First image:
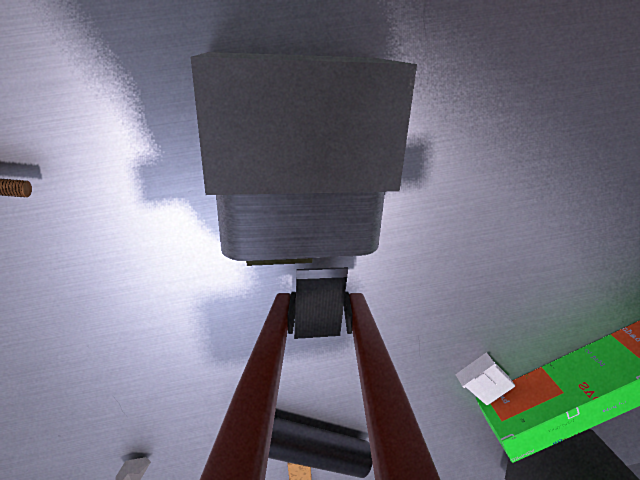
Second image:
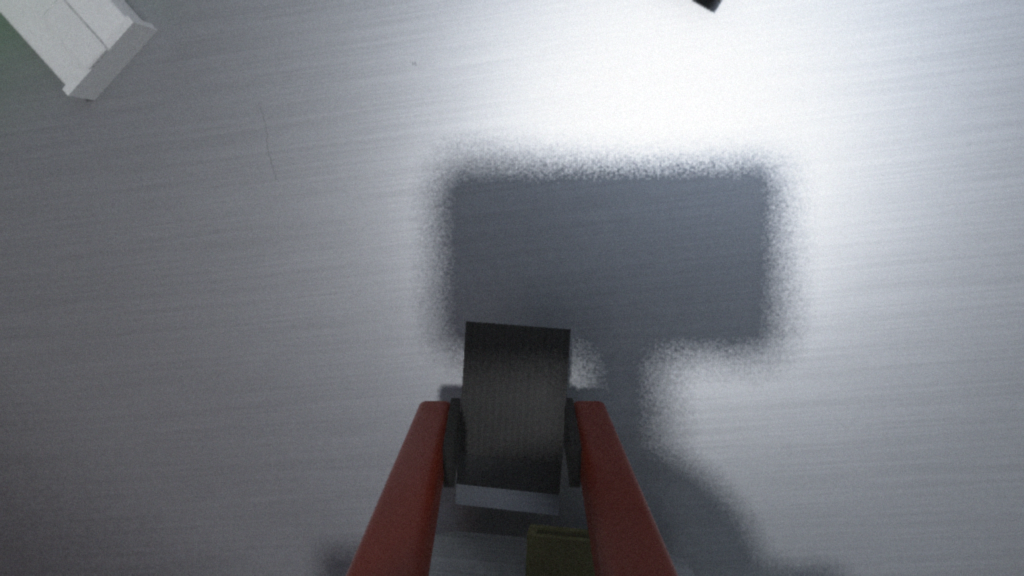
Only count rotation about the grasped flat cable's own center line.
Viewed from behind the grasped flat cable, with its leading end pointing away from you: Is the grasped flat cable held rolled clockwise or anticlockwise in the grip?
clockwise
